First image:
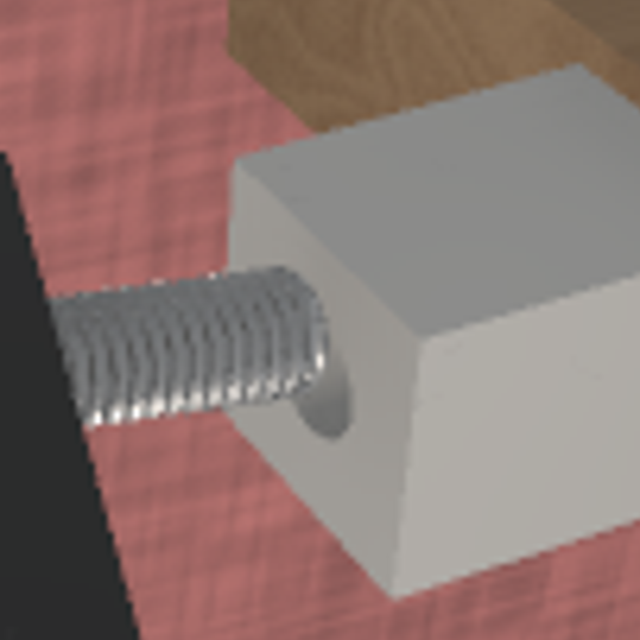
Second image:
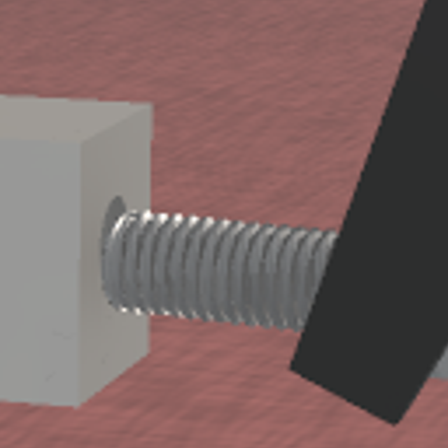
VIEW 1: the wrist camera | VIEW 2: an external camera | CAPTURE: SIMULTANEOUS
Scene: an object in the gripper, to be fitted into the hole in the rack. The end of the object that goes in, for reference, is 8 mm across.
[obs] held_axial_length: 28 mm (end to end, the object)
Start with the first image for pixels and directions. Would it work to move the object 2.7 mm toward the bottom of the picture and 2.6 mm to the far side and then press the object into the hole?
No. Tilt the object's tail end 7° toward the bottom of the picture and 7° to the far side, pivoting on its tip. Then make that move, and slide it straight in.
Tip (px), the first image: (292, 331)
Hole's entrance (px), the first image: (313, 373)
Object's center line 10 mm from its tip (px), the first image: (145, 351)
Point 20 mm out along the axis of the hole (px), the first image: (14, 462)
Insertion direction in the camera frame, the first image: [0.93, -0.24, 0.26]
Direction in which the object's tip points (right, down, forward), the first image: [0.93, -0.09, 0.36]
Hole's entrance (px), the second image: (114, 250)
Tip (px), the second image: (123, 260)
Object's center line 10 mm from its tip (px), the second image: (241, 272)
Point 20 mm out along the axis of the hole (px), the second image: (366, 267)
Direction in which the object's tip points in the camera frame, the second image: [-0.88, -0.14, 0.45]
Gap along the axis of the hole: 1.8 mm
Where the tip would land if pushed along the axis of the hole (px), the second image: (100, 258)
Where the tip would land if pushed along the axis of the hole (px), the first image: (318, 323)

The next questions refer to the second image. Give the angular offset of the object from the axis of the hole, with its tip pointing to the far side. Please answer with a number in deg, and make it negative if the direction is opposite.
10
